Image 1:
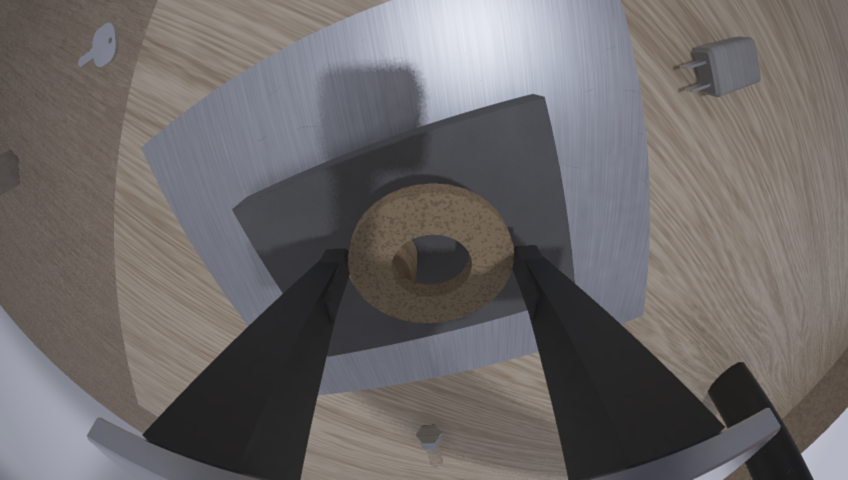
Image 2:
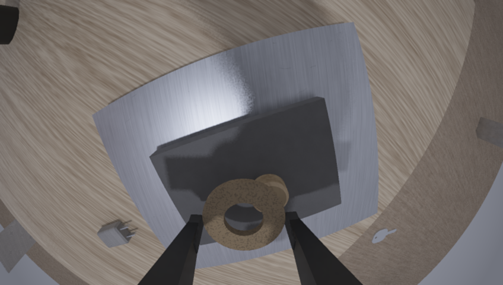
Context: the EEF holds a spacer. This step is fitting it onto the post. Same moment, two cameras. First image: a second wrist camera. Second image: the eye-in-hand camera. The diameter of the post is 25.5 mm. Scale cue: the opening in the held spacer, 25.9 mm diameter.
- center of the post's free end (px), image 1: (380, 274)
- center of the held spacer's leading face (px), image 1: (430, 256)
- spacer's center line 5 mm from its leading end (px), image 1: (431, 265)
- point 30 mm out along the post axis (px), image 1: (369, 333)
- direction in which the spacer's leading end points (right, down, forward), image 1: [-0.03, -0.57, 0.82]
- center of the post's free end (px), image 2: (270, 200)
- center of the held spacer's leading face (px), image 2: (243, 215)
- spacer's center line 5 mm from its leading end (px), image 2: (243, 219)
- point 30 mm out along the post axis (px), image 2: (278, 230)
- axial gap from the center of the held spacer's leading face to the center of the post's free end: 3.2 mm
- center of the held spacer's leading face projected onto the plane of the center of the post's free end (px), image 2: (243, 212)
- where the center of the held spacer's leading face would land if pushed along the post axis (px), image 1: (430, 251)
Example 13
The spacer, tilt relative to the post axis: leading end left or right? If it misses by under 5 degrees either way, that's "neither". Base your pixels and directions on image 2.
neither
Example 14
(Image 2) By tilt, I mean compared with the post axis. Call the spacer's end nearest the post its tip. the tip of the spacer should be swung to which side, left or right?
left
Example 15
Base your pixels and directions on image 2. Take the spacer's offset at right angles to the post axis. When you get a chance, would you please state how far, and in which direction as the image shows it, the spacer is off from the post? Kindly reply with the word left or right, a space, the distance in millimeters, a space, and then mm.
left 19.1 mm
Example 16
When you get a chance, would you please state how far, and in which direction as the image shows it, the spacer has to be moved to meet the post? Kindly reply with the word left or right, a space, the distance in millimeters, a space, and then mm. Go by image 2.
right 19.1 mm
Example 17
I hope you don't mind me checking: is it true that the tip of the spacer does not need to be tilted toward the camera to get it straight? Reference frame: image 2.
No
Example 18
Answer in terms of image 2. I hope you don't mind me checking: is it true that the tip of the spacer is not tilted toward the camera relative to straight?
Yes
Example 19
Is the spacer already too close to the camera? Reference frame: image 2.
No
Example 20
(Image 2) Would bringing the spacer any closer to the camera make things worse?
No
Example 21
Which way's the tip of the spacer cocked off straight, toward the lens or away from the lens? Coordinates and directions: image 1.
Toward
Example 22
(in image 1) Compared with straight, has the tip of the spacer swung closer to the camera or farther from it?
closer
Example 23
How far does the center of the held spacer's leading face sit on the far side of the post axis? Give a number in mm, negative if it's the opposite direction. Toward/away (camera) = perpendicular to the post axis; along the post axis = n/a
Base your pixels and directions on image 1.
-12.0
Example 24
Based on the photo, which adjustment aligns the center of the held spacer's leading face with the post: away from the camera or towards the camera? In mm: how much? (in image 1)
12.0 mm away
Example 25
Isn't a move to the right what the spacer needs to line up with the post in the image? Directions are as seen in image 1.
No
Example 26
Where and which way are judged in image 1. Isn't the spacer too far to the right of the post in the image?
Yes
